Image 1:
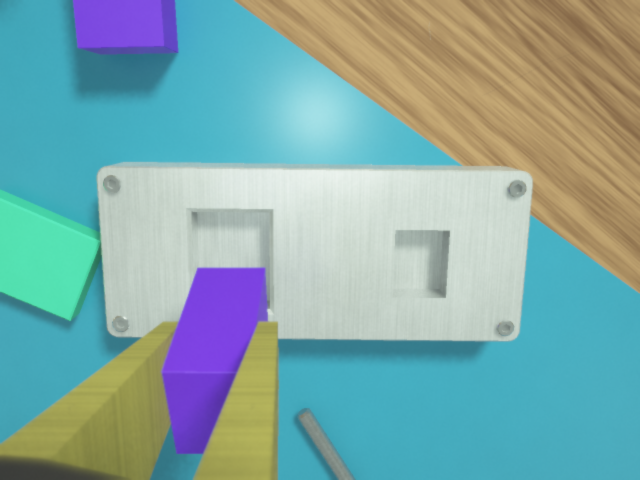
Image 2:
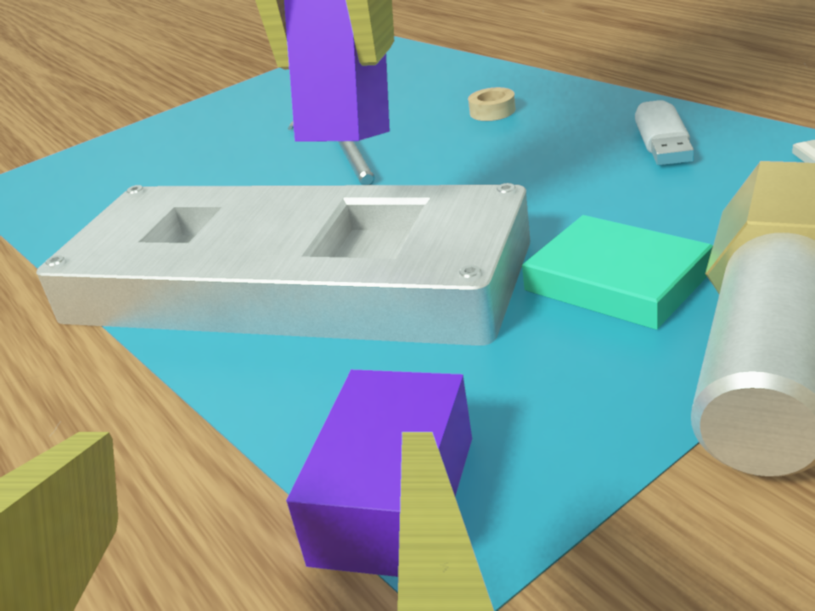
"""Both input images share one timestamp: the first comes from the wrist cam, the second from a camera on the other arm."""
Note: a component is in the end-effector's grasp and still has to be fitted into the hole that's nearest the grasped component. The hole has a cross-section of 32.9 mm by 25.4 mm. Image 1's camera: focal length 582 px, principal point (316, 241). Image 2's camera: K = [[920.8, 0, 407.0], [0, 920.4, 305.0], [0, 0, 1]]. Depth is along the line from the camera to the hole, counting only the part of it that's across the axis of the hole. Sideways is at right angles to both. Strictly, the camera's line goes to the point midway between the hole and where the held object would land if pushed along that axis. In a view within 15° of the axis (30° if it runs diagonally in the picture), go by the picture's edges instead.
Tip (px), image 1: (234, 305)
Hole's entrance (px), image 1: (230, 262)
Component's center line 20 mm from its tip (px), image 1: (224, 351)
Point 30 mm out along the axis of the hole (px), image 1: (215, 288)
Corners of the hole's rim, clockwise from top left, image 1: (190, 212), (269, 213), (269, 310), (193, 309)
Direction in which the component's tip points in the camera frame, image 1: [0.01, -0.51, 0.86]
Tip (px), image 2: (344, 136)
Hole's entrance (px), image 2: (367, 226)
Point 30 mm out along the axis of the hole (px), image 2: (349, 130)
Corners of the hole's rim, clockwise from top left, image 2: (346, 200), (424, 200), (392, 256), (307, 254)
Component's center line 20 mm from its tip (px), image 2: (339, 64)
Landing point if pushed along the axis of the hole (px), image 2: (359, 215)
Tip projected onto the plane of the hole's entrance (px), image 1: (245, 280)
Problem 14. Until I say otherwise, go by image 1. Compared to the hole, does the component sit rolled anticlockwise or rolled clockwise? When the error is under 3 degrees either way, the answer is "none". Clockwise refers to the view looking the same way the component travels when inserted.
none
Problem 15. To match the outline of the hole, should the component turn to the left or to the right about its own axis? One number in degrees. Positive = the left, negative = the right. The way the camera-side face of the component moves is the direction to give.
-0.7
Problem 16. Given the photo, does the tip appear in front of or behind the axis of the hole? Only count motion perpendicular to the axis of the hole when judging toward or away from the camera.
Behind
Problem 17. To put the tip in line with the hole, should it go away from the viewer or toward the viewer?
Toward
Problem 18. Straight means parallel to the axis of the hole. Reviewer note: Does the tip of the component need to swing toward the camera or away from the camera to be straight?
The tip needs to swing 16.7° away from the camera.
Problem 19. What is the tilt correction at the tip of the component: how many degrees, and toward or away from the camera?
16.7° away from the camera
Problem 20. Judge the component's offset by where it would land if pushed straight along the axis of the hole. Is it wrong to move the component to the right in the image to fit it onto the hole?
Yes
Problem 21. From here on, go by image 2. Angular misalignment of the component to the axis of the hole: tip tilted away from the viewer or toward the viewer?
Toward
